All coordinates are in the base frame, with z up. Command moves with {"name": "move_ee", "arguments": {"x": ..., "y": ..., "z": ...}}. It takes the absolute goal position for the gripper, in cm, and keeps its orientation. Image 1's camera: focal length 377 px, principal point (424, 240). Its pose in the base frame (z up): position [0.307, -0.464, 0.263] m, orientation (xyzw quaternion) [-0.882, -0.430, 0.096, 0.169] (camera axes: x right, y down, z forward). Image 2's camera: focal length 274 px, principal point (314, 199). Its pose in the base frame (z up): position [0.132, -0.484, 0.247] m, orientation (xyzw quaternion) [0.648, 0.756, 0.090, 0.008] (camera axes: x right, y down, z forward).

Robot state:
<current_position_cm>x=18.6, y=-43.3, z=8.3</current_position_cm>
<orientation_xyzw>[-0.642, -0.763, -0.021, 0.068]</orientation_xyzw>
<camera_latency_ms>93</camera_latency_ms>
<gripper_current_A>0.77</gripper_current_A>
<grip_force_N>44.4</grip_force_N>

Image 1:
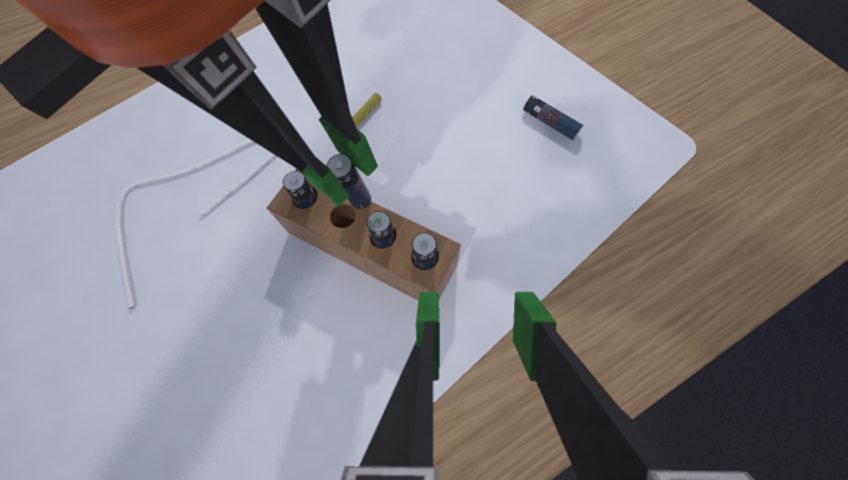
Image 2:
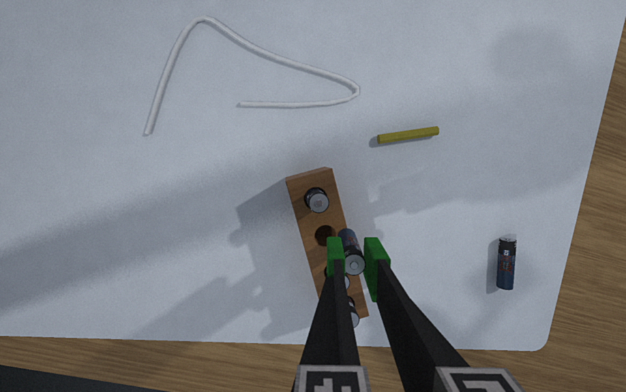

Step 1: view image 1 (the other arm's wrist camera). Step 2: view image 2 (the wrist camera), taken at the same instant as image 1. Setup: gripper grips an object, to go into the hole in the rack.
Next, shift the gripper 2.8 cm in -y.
{"name": "move_ee", "arguments": {"x": 18.6, "y": -46.1, "z": 8.3}}
